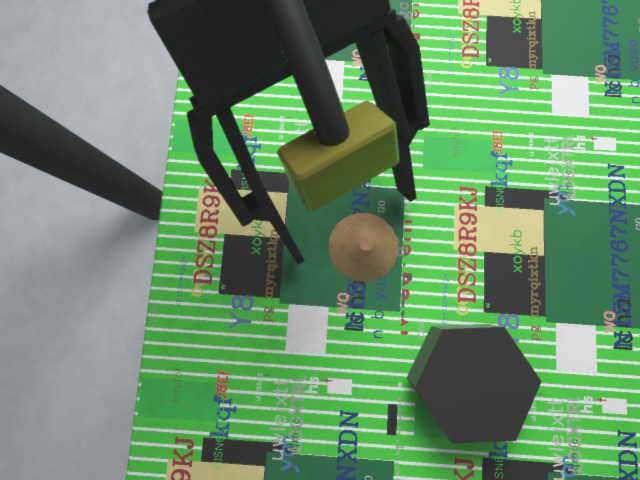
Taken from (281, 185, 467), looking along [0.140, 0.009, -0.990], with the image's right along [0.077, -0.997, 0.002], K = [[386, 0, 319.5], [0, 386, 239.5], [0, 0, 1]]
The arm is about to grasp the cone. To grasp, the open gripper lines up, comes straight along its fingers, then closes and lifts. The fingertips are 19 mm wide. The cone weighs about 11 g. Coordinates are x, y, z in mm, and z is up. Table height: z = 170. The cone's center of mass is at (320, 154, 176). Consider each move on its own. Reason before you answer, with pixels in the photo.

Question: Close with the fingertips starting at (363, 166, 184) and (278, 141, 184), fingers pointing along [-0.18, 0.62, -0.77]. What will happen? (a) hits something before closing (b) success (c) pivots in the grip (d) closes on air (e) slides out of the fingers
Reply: Open fingertips: (353, 186) and (380, 303)
Their height above the table: 14 mm
Way in: clear.
The fingers overlap it by 7 mm from their tips.
They meet a corner or a slope.
That's too steep for friction to hold.
Answer: e

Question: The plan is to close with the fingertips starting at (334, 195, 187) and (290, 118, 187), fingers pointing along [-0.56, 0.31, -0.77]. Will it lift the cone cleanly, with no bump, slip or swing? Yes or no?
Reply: Open fingertips: (311, 221) and (414, 288)
Their height above the table: 17 mm
Way in: clear.
The fingers overlap it by 10 mm from their tips.
They meet a corner or a slope.
That's too steep for friction to hold.
Answer: No
